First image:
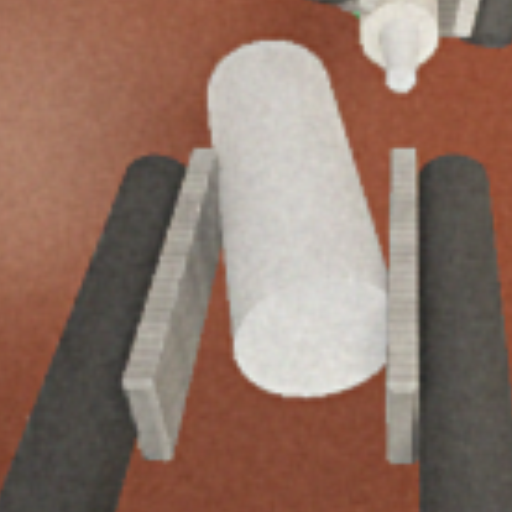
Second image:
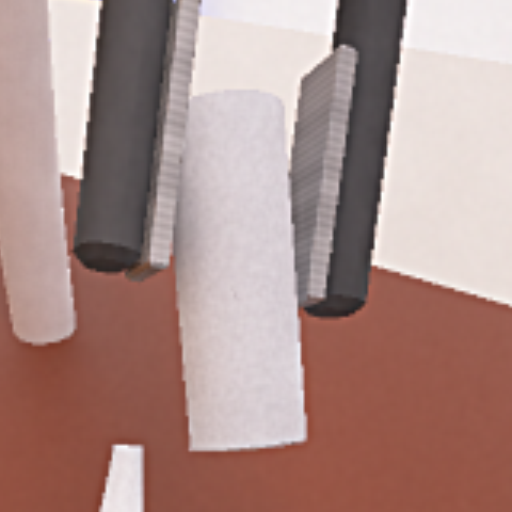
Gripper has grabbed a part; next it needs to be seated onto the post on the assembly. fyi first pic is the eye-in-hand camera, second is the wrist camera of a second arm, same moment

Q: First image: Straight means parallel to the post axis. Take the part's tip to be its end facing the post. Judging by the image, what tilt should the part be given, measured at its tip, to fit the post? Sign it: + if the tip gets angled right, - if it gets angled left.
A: 12°
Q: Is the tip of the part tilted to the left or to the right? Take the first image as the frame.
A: The tip is tilted to the left.
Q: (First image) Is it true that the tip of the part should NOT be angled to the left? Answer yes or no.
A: yes
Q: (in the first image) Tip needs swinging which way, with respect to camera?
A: Toward the camera.
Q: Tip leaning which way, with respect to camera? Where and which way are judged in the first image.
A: Away from the camera.
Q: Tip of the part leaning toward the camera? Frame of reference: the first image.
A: No
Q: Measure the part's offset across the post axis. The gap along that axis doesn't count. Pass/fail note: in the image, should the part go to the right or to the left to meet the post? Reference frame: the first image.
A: To the right
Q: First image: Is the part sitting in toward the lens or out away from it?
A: out
